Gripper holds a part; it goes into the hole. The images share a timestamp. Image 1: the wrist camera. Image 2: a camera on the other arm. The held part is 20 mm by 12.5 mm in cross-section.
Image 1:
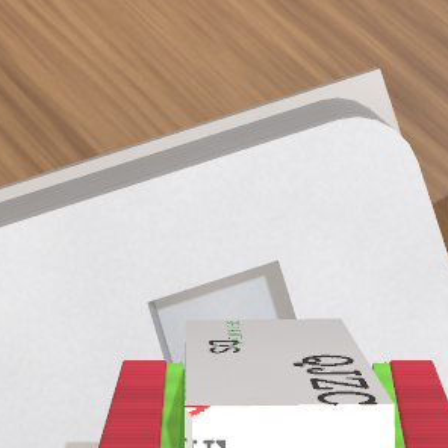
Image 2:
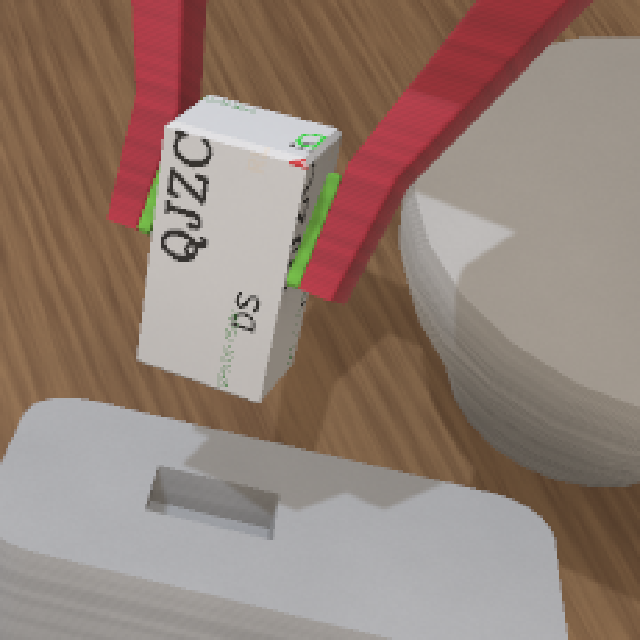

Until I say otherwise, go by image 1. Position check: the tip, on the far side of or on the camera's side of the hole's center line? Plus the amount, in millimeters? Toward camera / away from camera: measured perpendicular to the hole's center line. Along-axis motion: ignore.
1.4 mm to the camera's side
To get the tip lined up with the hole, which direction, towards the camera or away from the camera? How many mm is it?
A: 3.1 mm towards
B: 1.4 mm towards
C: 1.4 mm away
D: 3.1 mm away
C
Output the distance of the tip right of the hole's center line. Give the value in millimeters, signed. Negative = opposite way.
5.0
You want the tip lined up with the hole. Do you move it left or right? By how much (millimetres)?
5.0 mm left
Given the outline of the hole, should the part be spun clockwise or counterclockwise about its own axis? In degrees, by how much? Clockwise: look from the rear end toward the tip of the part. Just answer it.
17° counterclockwise
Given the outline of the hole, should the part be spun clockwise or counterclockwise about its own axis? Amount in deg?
17° counterclockwise
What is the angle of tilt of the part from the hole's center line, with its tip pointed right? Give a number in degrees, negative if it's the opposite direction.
-3
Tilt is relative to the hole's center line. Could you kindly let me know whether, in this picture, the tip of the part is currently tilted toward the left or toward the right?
The tip is tilted toward the left.
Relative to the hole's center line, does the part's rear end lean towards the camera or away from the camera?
Towards
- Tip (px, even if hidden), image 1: (263,369)
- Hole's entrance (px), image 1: (225,324)
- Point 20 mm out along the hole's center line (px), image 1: (224,370)
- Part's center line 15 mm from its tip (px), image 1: (272,405)
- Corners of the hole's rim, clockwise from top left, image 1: (147,302), (278,260), (304,346), (172,389)
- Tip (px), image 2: (214,366)
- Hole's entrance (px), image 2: (213,501)
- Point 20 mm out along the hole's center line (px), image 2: (241,396)
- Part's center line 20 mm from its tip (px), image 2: (234,243)
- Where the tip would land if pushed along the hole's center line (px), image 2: (182,494)
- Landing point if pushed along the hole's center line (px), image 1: (258,313)
